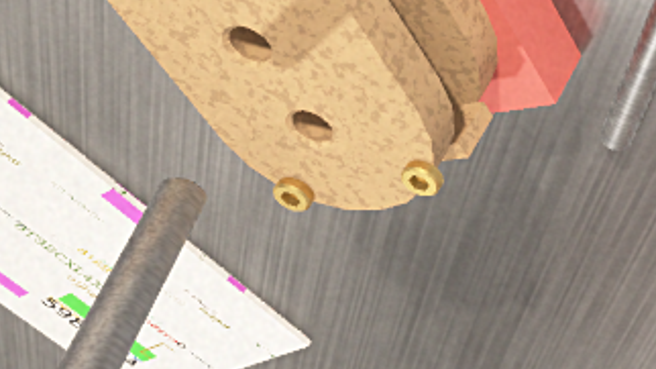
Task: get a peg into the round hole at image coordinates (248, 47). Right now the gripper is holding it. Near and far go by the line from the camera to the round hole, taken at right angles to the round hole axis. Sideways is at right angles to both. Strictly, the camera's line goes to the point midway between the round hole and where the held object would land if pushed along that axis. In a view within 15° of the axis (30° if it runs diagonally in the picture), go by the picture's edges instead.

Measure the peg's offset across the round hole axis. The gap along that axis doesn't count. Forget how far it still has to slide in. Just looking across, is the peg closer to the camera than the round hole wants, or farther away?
farther away
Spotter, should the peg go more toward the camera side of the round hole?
Yes
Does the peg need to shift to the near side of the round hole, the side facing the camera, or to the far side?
near
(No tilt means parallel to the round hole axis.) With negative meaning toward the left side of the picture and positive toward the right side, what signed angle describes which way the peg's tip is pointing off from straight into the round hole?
-9.6°
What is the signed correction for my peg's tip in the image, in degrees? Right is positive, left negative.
9.6°
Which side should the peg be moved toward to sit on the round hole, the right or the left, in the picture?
left
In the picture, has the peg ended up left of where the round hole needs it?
No
